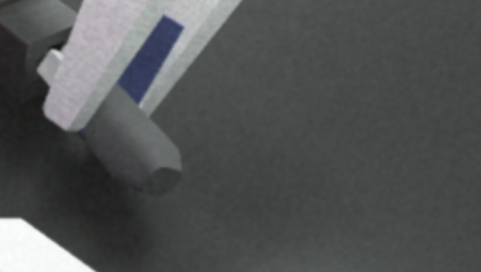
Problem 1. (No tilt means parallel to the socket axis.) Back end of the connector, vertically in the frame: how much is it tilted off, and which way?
8°, down
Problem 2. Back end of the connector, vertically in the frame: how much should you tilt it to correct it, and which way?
8°, up
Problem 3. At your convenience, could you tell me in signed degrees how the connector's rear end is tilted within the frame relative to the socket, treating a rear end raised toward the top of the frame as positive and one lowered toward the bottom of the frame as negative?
-8°
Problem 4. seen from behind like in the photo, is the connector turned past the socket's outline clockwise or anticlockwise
clockwise
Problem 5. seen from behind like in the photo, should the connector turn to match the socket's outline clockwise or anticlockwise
anticlockwise
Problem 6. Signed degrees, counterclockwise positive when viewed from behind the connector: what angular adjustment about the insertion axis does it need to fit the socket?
+30
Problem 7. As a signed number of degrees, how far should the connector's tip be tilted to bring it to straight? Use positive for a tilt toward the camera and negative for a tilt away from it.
+9°
